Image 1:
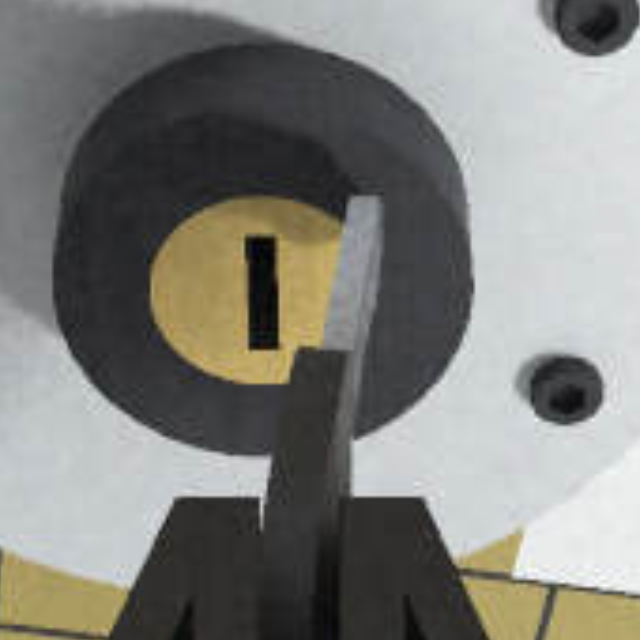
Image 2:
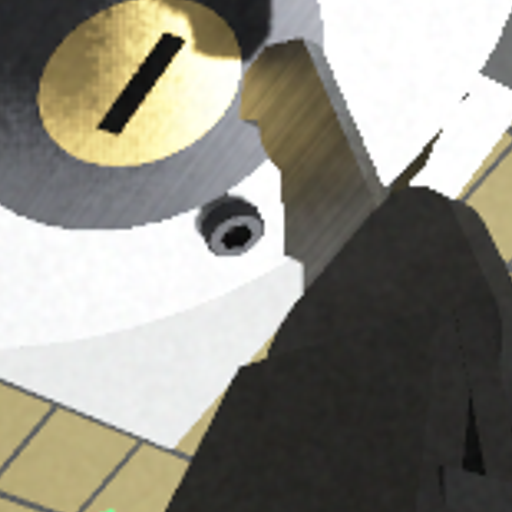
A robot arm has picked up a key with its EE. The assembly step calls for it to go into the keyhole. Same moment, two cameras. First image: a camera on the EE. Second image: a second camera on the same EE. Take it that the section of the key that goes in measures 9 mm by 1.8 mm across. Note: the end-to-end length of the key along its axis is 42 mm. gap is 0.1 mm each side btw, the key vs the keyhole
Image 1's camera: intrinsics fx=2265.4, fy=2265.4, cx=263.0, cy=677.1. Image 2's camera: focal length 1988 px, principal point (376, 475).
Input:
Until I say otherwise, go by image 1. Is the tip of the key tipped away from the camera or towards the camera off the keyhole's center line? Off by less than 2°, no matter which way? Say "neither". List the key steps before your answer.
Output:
If it were straight, the key would be seen about 34° from end-on
It's seen about 34° from end-on
Its rear end leans 34 - 34 = 0°
Answer: neither
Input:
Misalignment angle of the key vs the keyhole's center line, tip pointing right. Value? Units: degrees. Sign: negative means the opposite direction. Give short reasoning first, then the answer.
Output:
Tip at (368, 230)
30 mm back along its center line: (311, 536)
If it were straight, that would be at (378, 540)
The difference has a component of 66.6 px left
At about 18.29 px/mm, that's 66.6 / 18.29 = 3.6 mm
Its rear end leans asin(3.6 / 30) = 7° that way, so its tip points right
Answer: 7
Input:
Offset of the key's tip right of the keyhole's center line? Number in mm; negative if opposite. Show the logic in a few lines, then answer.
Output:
Tip at (368, 230), keyhole at (262, 293)
Gap along the axis ≈ 1.2 mm
Pushed straight in, it lands at (367, 220)
Its miss has a component of 105.4 px right
Scale that way ≈ 15.3 px/mm
Offset = 105.4 / 15.3 = 6.9 mm
Answer: 6.9
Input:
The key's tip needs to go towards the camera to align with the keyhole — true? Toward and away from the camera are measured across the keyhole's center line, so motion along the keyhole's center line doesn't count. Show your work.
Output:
Image 1: tip at (368, 230), keyhole at (262, 293)
Image 2: tip at (264, 64), keyhole at (141, 83)
Let g be the gap along the axis, d the offset away from image 1's camera, and s the offset to the right in image 1
s ≈ 6.9 mm
In image 1 it looks -4.1 mm out along the axis: 0.58 g + 0.82 d - 0.03 s = -4.1
In image 2 it looks 8.6 mm across the axis (right is positive): -0.8 d + 0.59 s = 8.6
Solving: g = 1.3 mm, d = -5.7 mm
Answer: no
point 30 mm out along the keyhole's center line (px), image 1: (254, 601)
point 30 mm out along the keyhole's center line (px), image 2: (283, 389)
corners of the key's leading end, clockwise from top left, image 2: (265, 45), (285, 55), (263, 83), (244, 74)
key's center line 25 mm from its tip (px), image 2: (359, 295)
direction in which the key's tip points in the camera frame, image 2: [-0.28, -0.72, 0.64]
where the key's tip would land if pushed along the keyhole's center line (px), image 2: (259, 54)
